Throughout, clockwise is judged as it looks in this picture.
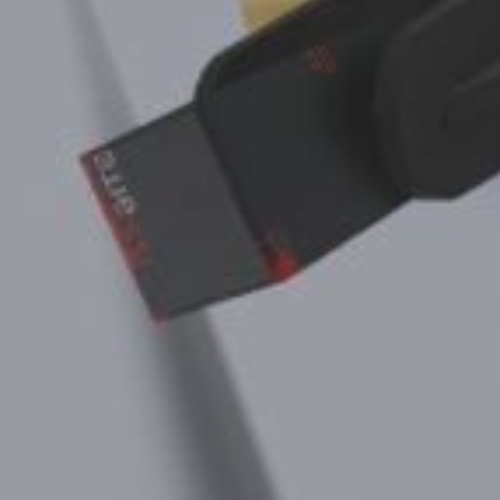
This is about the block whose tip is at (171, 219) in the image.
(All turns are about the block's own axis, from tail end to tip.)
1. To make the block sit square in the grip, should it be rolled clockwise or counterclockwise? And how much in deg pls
15° clockwise
